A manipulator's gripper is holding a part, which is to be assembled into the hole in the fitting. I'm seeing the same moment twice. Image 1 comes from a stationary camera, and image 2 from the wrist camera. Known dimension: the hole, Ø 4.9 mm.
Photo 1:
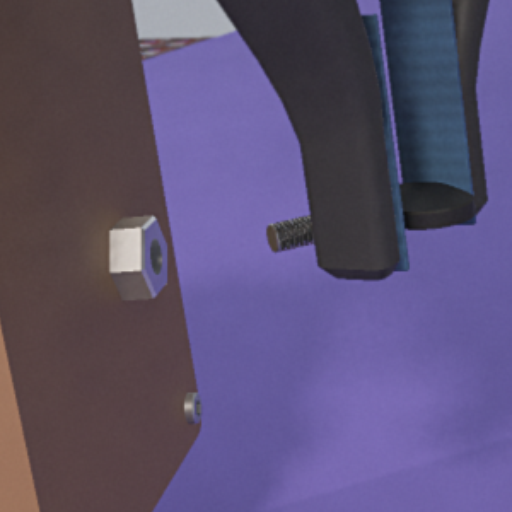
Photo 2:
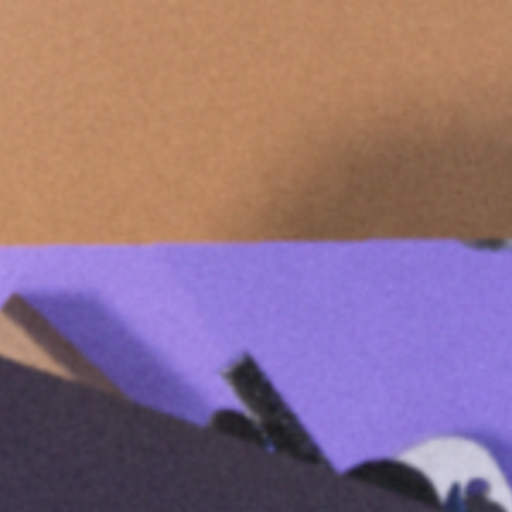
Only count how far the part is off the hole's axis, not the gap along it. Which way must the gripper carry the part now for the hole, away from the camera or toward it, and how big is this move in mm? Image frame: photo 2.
Away from the camera, 2.0 mm.
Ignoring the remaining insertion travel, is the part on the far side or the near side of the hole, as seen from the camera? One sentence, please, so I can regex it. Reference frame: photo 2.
It is on the near side.
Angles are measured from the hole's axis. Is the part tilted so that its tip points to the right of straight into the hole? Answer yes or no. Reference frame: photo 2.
no
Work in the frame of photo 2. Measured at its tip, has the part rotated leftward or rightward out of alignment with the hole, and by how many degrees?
Leftward, 34°
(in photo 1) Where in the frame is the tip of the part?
[271, 238]
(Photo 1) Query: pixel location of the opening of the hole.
[156, 256]
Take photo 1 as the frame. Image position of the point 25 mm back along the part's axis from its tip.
[442, 199]
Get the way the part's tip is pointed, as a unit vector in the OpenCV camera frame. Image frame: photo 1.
[-0.90, 0.22, -0.38]
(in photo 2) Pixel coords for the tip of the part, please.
[230, 360]
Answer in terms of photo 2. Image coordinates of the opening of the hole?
[264, 173]
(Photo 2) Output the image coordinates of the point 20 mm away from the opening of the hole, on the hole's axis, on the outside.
[270, 383]
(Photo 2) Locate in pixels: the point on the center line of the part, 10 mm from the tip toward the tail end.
[292, 442]
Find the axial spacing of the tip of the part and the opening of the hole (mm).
17.0 mm
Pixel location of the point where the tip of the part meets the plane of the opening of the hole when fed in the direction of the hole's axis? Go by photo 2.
[223, 178]
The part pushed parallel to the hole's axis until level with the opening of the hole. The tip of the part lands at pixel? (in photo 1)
[145, 247]
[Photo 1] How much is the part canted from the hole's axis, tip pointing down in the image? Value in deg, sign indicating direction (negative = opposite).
8
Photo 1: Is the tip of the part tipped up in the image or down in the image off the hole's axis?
down
